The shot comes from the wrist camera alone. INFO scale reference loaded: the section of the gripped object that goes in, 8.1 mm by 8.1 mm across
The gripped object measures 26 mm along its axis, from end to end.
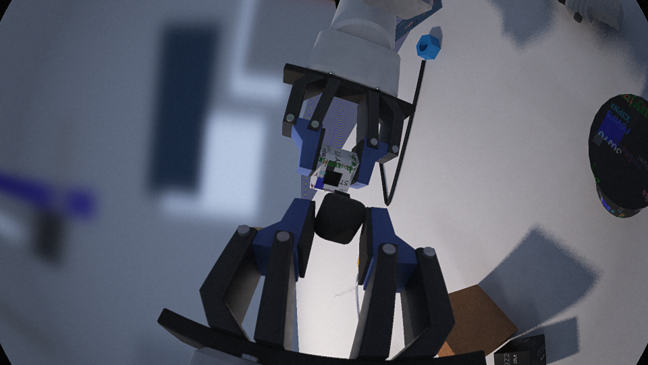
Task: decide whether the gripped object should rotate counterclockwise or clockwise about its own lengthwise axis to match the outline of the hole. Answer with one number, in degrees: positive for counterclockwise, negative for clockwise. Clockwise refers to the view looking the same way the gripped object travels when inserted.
1.7
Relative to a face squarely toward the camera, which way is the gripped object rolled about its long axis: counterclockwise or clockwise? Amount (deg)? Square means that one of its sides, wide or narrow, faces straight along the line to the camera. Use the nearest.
Clockwise, 19.4 degrees
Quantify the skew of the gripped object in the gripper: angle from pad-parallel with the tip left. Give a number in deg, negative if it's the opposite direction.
3.5
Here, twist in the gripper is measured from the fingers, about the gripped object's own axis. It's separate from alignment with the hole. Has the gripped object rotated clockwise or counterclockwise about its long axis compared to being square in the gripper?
Clockwise
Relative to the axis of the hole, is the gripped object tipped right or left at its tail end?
Left
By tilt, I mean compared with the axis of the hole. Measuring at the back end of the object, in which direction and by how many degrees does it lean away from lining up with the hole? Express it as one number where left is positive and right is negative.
+4.0°
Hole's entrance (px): (332, 178)
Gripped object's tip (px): (339, 197)
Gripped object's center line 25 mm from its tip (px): (338, 233)
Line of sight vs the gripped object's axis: 37.9 degrees
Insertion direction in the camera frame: [0.01, -0.52, 0.85]
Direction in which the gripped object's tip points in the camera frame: [0.07, -0.56, 0.83]
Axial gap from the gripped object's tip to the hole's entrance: 1.95 cm
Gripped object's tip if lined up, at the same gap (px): (333, 197)
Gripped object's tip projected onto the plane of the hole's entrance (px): (337, 178)
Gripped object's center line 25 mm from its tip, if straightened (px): (342, 231)
